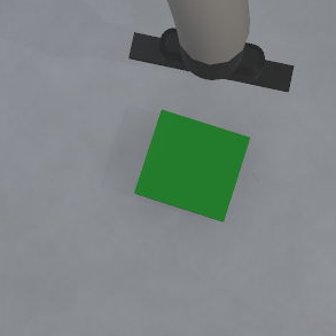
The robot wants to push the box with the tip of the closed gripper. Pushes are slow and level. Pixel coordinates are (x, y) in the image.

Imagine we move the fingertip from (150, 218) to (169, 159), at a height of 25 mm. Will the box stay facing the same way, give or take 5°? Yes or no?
No
